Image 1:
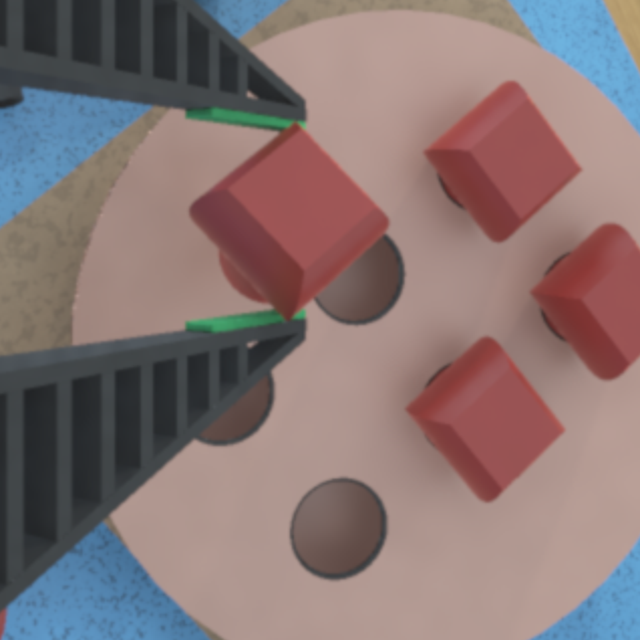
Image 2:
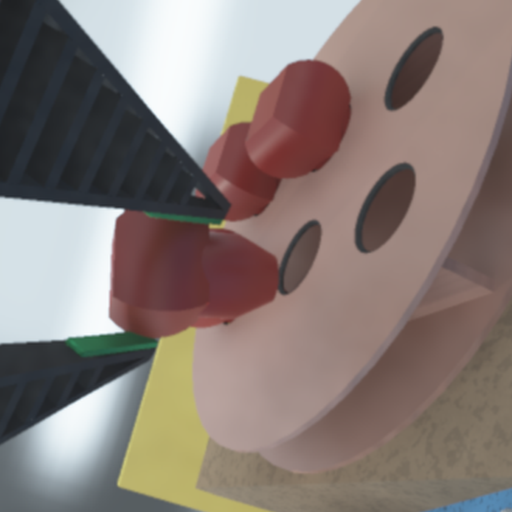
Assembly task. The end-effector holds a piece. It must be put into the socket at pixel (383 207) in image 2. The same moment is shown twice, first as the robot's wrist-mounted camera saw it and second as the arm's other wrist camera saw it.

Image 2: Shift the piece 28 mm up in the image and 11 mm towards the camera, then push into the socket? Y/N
No. Tilt the piece's tail end 20° up in the image and 3° towards the camera, pivoting on its tip. Then make that move, and guide it straight in.
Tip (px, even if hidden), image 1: (262, 268)
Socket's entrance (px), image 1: (223, 393)
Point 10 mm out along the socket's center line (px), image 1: (230, 401)
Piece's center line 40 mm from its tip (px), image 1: (300, 201)
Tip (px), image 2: (272, 278)
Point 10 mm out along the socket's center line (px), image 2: (350, 191)
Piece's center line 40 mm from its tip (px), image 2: (119, 269)
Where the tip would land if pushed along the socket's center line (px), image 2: (317, 298)
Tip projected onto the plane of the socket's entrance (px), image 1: (250, 265)

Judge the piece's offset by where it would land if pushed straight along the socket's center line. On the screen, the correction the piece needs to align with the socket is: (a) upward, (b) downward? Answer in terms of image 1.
(b) downward

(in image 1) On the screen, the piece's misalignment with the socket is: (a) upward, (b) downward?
(a) upward

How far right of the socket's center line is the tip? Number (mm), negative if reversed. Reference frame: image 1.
6

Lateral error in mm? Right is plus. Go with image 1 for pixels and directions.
6 mm
